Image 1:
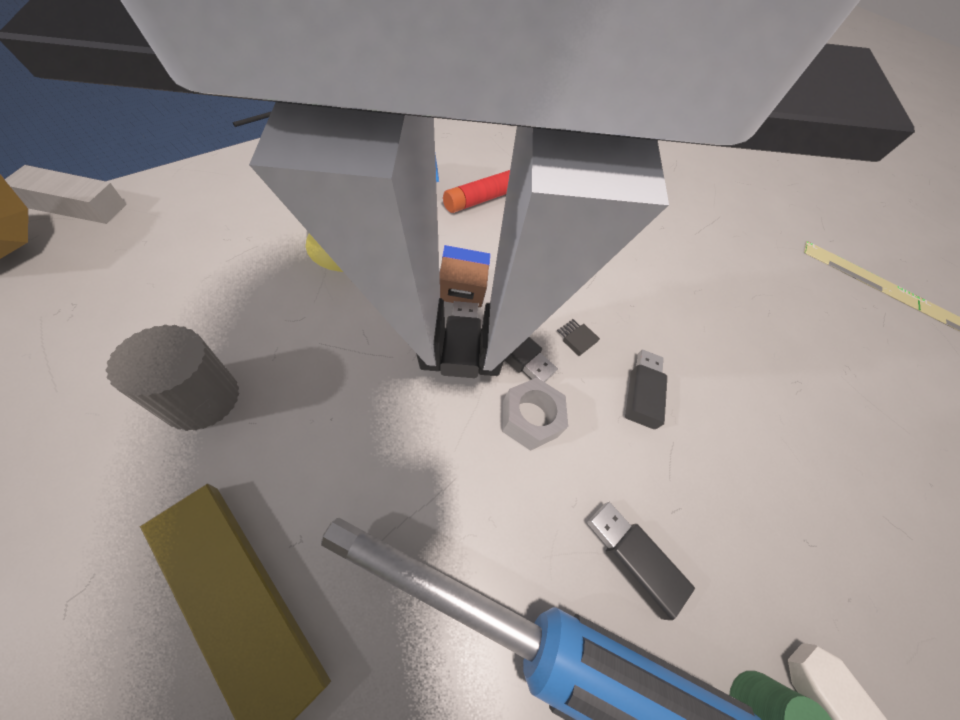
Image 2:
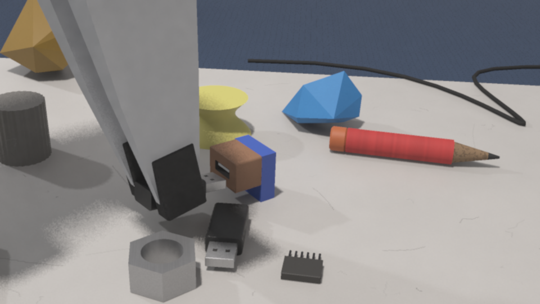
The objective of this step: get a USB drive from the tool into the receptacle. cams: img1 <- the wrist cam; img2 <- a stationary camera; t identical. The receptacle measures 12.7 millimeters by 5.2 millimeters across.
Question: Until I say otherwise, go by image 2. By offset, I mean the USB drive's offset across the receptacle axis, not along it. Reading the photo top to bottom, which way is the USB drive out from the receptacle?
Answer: Toward the bottom

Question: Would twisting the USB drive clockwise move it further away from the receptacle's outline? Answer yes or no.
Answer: No

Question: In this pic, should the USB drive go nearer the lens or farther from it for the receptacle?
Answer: Farther

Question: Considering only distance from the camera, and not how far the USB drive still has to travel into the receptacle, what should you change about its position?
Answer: Move it farther from the camera

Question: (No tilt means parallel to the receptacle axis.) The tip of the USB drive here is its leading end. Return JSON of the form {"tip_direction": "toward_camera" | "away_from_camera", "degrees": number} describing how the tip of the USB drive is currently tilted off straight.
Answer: {"tip_direction": "away_from_camera", "degrees": 3.9}

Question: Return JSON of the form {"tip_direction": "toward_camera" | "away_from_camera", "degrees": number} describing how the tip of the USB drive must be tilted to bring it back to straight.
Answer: {"tip_direction": "toward_camera", "degrees": 3.9}

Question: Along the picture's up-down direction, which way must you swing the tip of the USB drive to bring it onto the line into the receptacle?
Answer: Upward

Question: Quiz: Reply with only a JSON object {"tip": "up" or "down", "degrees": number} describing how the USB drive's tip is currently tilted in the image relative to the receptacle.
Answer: {"tip": "down", "degrees": 4.5}
